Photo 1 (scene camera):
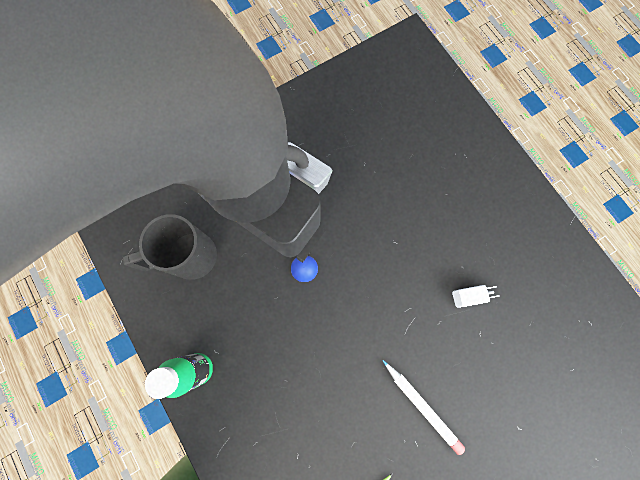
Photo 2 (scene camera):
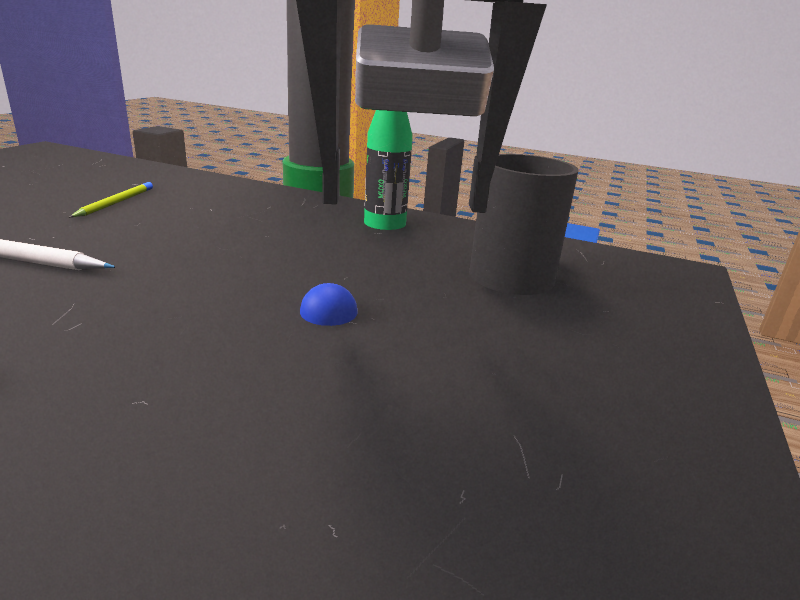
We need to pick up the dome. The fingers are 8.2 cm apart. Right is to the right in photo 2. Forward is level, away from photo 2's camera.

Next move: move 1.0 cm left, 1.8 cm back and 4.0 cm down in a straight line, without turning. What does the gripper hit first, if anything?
Nothing
